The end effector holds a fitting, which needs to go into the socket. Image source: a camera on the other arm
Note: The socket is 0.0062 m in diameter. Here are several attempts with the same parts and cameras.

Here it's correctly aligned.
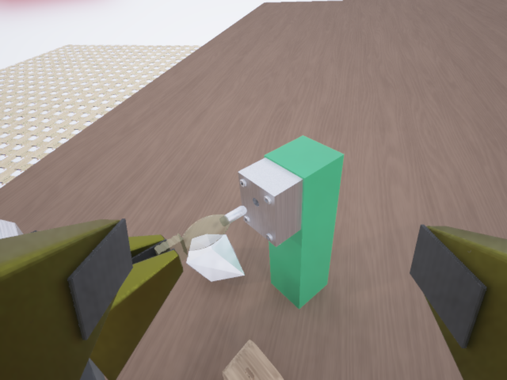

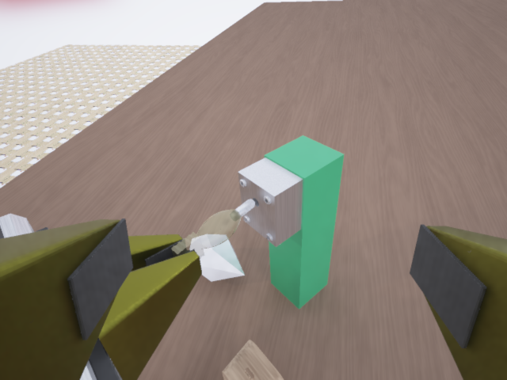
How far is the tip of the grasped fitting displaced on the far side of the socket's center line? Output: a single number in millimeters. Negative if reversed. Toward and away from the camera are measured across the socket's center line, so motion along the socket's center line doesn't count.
-3.4
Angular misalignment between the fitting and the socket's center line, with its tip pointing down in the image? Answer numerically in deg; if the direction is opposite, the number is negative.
-6.1
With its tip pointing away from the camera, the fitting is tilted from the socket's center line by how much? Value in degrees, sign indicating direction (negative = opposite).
5.4

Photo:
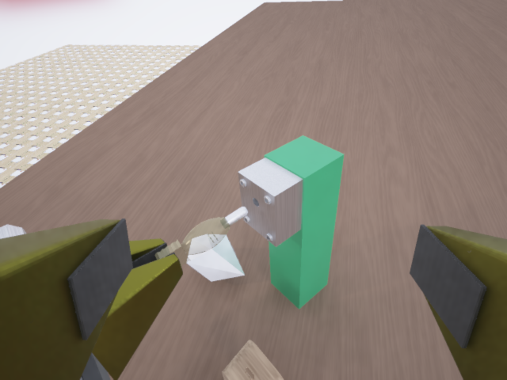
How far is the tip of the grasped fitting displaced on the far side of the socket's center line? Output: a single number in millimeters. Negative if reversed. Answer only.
-2.4
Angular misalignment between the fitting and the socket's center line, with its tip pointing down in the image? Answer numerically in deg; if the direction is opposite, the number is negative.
-2.4
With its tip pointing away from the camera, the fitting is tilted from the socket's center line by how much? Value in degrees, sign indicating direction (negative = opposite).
-12.3

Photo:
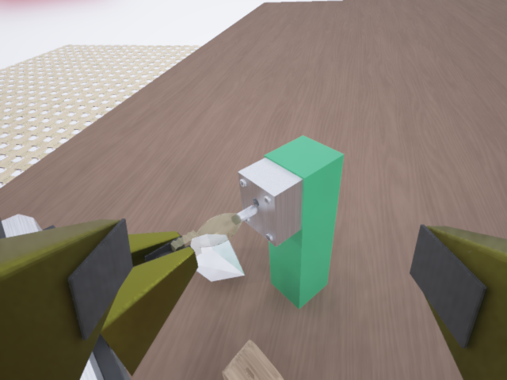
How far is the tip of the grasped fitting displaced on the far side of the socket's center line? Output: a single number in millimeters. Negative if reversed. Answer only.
3.2
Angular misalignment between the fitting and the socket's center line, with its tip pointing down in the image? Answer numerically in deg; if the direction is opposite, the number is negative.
1.1
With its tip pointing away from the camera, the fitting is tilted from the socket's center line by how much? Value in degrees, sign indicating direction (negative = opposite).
3.2

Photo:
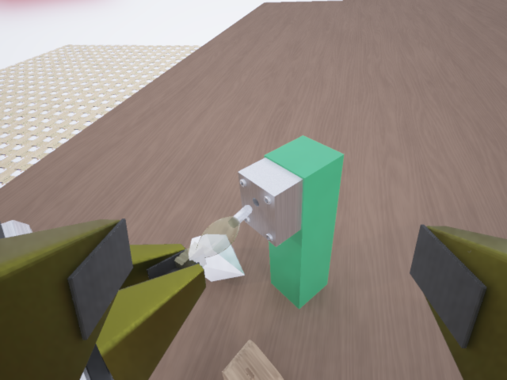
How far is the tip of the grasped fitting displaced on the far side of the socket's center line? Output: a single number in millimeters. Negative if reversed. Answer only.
-0.8
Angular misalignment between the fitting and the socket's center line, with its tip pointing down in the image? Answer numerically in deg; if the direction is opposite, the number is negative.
-9.7
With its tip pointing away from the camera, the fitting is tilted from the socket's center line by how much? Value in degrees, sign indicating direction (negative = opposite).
9.5

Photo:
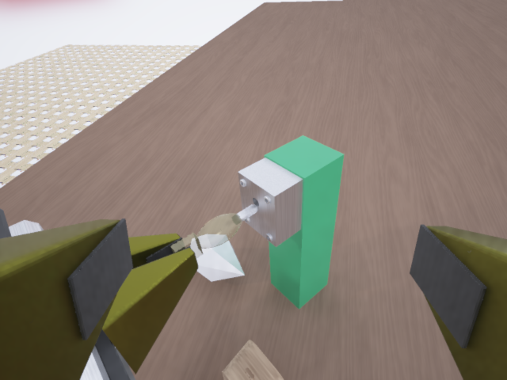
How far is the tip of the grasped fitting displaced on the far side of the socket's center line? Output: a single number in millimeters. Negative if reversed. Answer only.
3.5
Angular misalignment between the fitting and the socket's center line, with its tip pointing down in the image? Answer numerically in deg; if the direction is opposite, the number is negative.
-0.8
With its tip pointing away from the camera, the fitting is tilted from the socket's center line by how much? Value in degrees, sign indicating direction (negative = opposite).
-2.1

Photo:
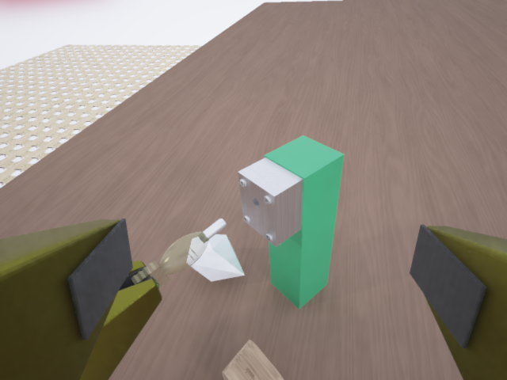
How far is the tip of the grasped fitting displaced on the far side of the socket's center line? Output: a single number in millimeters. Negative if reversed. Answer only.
0.1
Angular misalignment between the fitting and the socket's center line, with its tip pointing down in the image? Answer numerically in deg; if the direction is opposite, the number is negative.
-7.4
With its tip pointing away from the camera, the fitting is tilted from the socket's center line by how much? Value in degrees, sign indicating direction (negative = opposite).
-8.1

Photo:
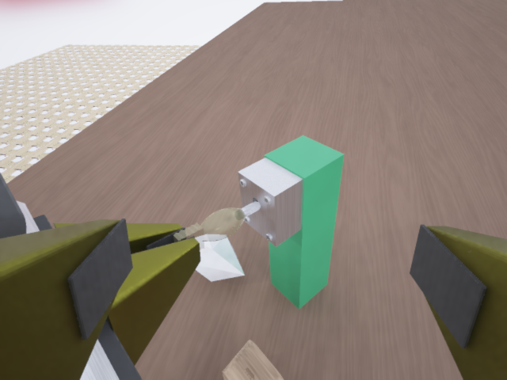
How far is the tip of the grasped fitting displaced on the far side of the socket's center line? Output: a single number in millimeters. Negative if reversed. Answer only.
-1.8
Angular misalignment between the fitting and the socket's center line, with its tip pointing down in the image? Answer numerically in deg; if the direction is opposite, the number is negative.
2.6
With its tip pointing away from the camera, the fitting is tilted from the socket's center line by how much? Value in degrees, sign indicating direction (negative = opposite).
7.2
